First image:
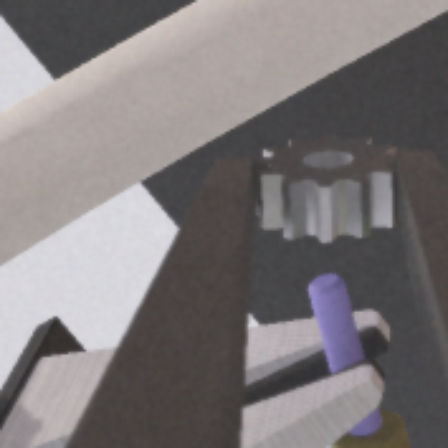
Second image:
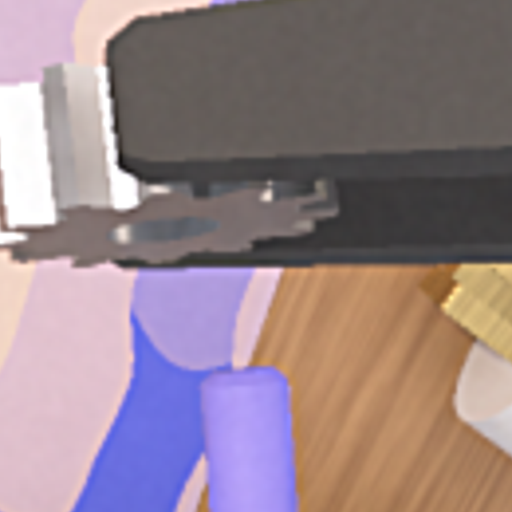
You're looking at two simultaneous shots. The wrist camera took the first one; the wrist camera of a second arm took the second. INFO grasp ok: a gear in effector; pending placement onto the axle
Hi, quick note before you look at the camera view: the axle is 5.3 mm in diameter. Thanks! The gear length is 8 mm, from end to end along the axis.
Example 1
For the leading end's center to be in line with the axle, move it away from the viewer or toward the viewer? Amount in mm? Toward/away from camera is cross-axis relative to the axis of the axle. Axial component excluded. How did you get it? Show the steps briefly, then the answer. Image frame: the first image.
The first image: leading end at (329, 212), axle at (324, 280)
The second image: leading end at (163, 230), axle at (242, 369)
Let g be the gap along the axis, d the offset away from the first image's camera, and s the offset to the right in the first image
s ≈ 3.3 mm
In the first image it looks 9.2 mm out along the axis: 0.9 g + 0.44 d = 9.2
In the second image it looks -4.1 mm across the axis (right is positive): -0.98 d - 0.2 s = -4.1
Solving: g = 8.5 mm, d = 3.5 mm
Answer: 3.5 mm toward
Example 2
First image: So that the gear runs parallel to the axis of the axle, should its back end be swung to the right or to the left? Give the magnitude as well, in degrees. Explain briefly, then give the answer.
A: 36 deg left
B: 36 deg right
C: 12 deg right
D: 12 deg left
Leading end at (329, 212)
10 mm back along its center line: (327, 146)
If it were straight, that would be at (312, 148)
The difference has a component of 14.6 px to the right
At about 7.14 px/mm, that's 14.6 / 7.14 = 2.0 mm
Its back end leans asin(2.0 / 10) = 12° that way, so its leading end points to the left
Answer: D
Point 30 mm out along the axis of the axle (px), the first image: (271, 85)
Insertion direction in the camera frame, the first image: [0.23, 0.90, 0.38]
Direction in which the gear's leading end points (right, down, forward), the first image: [0.02, 0.93, 0.37]
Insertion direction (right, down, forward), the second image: [0.07, 0.98, 0.17]
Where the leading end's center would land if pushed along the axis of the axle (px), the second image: (175, 371)
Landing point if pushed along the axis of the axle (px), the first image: (343, 264)
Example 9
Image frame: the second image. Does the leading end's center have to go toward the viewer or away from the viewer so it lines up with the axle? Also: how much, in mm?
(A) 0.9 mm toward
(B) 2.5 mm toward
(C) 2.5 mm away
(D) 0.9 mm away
B
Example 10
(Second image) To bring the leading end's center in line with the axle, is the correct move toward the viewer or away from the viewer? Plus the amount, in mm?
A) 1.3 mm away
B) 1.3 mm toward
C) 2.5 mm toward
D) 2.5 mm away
C
